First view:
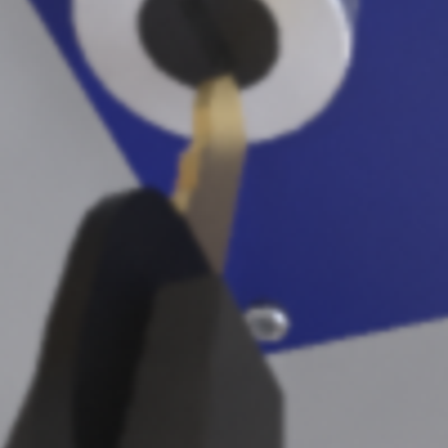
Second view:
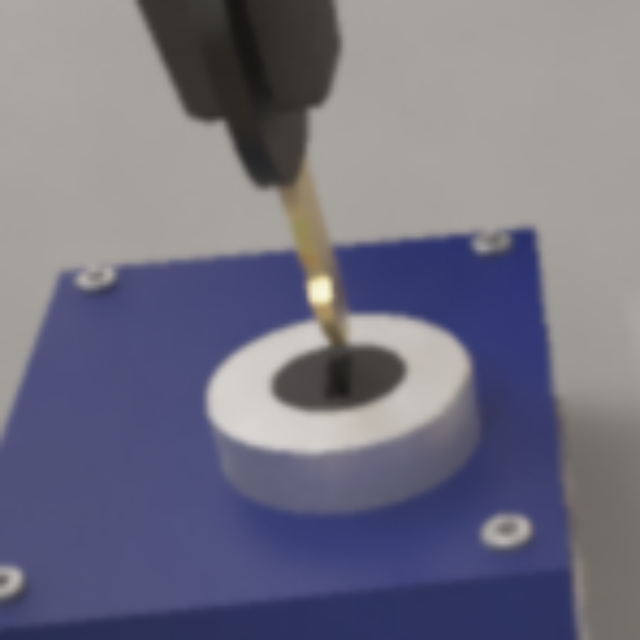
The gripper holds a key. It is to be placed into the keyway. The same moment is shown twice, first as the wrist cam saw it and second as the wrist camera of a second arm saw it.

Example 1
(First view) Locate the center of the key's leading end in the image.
[226, 86]

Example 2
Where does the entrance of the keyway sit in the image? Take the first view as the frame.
[208, 33]

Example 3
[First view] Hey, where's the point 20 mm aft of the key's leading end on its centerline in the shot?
[187, 270]

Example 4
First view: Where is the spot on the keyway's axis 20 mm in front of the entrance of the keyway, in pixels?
[149, 211]

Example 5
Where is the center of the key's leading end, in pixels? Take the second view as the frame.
[340, 339]

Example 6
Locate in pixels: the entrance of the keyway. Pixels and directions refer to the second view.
[338, 377]

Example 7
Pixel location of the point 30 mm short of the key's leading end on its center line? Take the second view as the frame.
[255, 49]

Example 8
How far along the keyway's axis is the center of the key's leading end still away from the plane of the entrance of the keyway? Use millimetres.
1.5 mm

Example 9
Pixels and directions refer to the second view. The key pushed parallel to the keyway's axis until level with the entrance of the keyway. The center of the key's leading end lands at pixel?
[343, 352]

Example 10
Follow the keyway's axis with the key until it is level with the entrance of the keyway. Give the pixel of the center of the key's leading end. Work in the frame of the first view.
[229, 75]

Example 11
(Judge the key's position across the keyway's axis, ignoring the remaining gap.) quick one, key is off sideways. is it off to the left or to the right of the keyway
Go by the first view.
to the right

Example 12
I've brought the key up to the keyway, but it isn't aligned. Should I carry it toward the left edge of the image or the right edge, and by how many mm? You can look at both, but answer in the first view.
The left edge, 3.1 mm

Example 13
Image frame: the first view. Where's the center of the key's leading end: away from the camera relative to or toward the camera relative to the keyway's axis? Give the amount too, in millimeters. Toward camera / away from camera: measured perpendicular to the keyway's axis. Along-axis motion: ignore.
away, 3.9 mm

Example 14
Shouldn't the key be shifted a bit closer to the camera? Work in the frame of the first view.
Yes

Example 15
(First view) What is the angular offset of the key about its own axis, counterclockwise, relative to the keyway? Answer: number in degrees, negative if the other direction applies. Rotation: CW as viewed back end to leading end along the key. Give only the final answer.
-3

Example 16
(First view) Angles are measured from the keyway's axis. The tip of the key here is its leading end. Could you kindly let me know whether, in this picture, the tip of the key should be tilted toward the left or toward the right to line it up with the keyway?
The tip should be tilted toward the right.

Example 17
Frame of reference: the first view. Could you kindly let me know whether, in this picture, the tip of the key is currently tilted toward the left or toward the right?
The tip is tilted toward the left.

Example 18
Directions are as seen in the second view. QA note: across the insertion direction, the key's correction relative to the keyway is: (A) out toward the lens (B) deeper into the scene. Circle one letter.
A

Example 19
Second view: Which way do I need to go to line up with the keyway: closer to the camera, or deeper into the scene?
Closer to the camera.
